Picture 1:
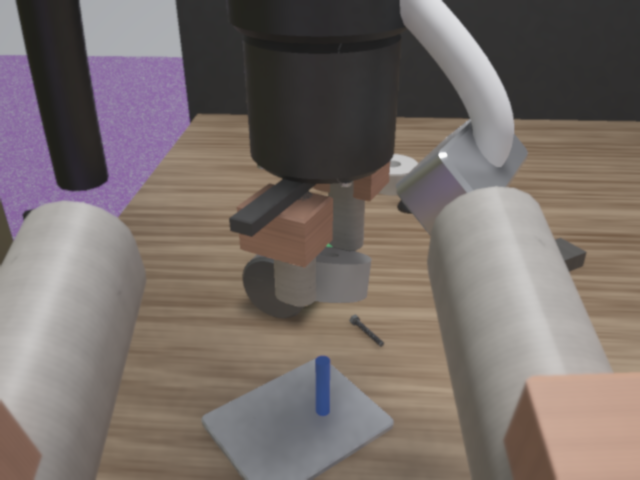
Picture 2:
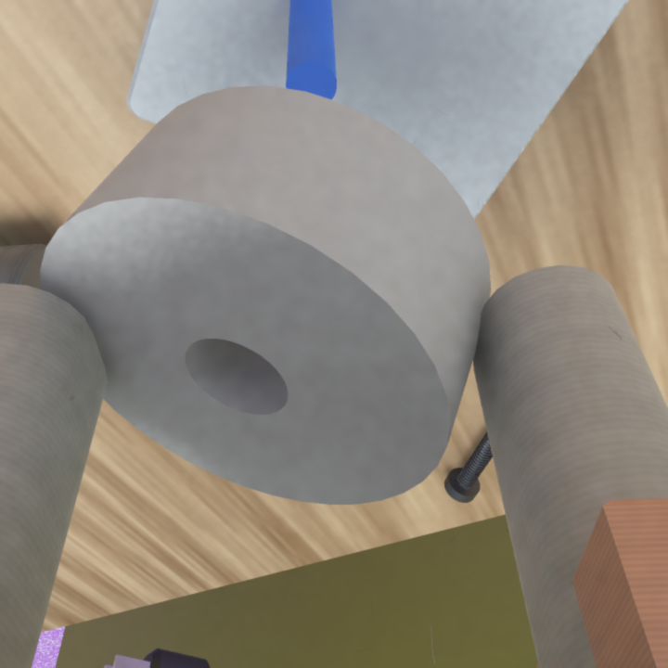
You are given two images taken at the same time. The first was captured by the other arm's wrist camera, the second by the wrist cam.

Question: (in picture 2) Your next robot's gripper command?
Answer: Swing the held ring's tail end 21° to the right and 5° nearer to the camera, pivoting on its leading end. Then guide it straight on.
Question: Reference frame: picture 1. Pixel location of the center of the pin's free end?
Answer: [322, 360]
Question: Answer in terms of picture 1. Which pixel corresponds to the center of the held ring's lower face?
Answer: [323, 290]
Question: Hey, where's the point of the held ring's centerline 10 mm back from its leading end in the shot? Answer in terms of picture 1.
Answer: [325, 270]
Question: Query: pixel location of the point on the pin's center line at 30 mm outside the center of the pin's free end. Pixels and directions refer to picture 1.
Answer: [322, 313]
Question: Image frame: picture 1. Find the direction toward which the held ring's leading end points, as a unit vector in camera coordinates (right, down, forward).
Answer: [-0.11, 0.98, 0.17]
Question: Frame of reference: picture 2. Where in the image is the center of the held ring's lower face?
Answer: [303, 259]
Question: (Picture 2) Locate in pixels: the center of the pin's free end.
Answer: [311, 85]
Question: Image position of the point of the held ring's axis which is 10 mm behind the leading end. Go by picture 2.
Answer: [267, 321]
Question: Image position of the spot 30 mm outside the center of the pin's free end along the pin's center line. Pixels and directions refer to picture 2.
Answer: [311, 195]
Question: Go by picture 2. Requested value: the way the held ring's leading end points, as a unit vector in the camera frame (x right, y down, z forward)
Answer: [0.34, -0.70, 0.63]
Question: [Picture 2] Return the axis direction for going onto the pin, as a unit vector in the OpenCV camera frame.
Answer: [-0.02, -0.69, 0.72]
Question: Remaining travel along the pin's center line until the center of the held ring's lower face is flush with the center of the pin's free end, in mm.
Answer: 43.0 mm
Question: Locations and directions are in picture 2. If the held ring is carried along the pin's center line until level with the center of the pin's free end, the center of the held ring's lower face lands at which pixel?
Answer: [304, 85]
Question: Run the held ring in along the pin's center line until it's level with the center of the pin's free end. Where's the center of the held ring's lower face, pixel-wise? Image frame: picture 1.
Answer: [323, 359]
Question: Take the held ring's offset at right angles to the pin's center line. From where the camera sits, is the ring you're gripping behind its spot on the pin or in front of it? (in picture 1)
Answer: Behind
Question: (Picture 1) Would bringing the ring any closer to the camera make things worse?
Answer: No
